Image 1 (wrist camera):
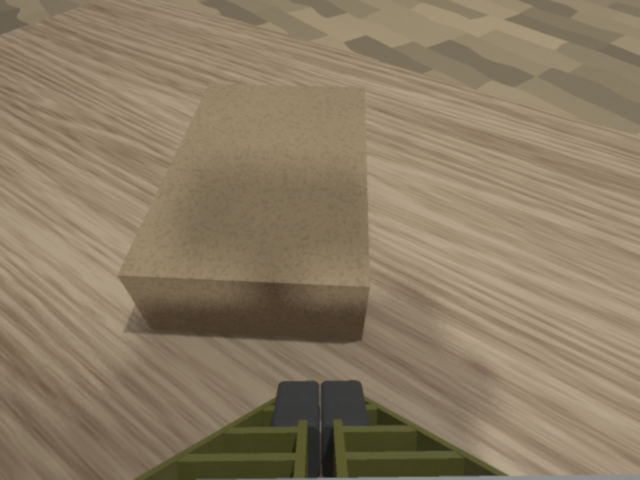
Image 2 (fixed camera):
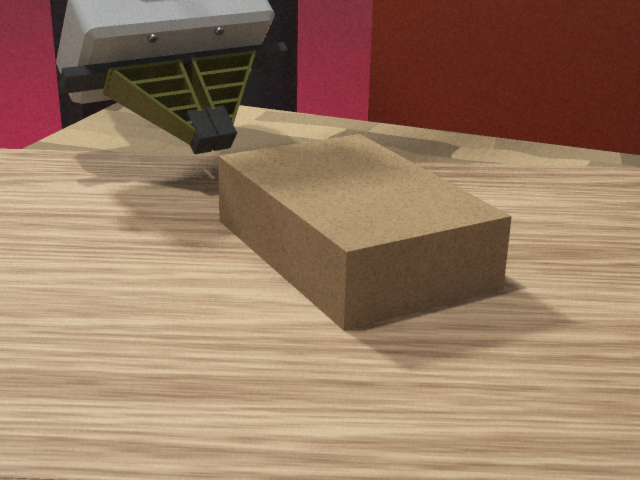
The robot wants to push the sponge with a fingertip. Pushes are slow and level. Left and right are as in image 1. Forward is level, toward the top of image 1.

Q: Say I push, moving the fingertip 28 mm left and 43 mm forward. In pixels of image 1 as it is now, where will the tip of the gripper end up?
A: (228, 263)

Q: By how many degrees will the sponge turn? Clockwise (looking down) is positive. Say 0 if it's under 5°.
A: 6
